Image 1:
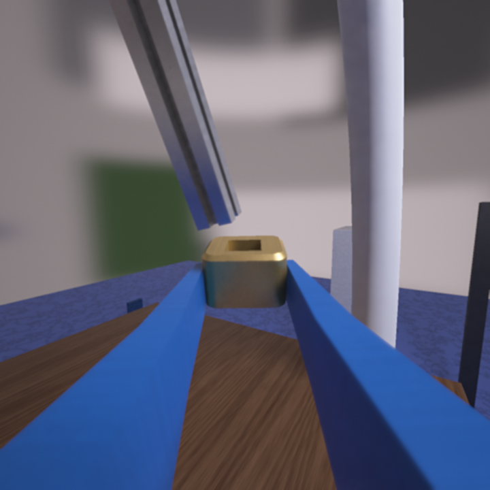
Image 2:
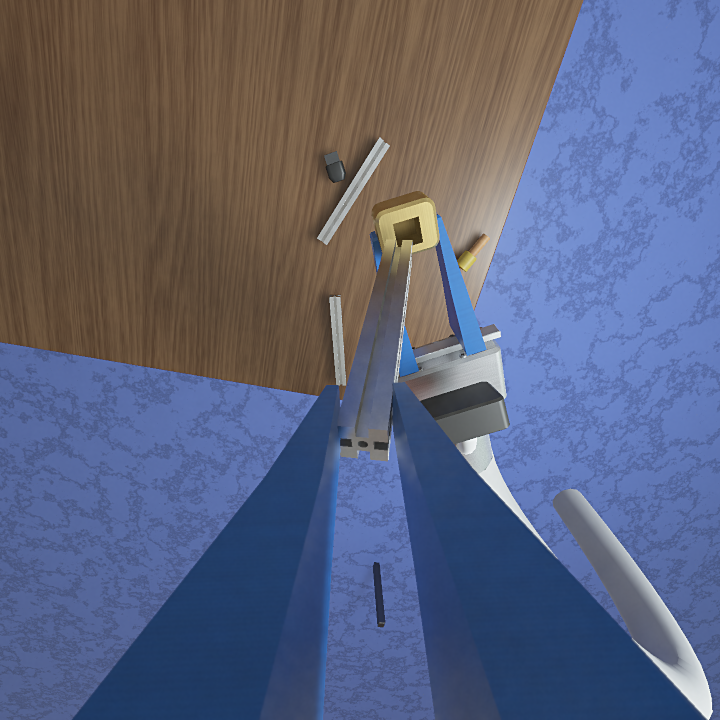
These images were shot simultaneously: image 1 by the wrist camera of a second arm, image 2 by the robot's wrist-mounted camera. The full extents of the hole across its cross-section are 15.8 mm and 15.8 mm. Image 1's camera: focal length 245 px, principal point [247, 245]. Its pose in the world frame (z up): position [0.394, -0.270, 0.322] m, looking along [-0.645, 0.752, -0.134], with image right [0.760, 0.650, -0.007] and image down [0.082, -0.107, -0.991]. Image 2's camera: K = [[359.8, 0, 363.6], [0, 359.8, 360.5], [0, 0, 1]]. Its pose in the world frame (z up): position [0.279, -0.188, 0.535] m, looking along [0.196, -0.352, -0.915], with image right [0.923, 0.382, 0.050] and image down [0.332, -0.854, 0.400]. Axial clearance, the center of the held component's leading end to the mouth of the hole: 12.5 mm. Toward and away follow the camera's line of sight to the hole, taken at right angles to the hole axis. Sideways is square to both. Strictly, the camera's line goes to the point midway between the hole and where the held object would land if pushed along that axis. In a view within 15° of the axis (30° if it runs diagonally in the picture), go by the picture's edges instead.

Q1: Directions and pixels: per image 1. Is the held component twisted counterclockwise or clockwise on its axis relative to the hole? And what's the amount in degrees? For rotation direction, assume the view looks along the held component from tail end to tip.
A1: clockwise, 12 deg
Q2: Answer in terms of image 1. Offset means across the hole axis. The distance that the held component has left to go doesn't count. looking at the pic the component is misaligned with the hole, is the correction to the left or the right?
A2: to the right
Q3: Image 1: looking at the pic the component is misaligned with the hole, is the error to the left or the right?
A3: to the left
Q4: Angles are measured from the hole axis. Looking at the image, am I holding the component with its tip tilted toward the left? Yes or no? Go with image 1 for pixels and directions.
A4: No
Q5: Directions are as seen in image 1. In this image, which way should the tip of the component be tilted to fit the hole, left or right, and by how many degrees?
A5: Left, 15 degrees
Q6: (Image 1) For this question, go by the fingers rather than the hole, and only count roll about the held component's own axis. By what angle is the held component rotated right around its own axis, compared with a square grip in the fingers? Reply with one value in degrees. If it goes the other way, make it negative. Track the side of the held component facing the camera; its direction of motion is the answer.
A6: 1
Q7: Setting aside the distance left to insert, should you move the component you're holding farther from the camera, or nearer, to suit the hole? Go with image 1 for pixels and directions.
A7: Farther
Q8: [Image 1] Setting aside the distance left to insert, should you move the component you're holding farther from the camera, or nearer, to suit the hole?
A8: Farther
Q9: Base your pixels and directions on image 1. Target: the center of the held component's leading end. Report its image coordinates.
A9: [220, 221]
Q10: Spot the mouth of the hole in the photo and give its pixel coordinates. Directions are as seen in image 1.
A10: [243, 245]
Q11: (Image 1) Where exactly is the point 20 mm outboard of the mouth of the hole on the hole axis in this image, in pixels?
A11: [242, 200]
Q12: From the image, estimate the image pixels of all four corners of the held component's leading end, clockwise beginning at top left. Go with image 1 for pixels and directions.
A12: [197, 230], [211, 219], [241, 211], [231, 223]
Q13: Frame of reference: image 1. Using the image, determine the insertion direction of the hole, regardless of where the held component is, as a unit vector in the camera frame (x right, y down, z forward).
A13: [0.03, 0.95, 0.32]
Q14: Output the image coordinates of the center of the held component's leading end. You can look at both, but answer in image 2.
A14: [399, 252]
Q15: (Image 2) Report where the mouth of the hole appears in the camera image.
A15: [408, 233]
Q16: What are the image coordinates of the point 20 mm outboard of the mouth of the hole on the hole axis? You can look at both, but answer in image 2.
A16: [415, 243]
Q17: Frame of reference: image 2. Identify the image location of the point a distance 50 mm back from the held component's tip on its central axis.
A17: [390, 295]
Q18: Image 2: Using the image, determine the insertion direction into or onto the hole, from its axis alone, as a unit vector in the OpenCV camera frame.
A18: [-0.09, -0.56, 0.82]
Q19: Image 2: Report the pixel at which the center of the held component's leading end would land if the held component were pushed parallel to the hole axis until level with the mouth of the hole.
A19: [395, 245]
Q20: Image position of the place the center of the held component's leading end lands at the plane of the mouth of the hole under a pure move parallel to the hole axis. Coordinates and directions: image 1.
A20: [222, 249]
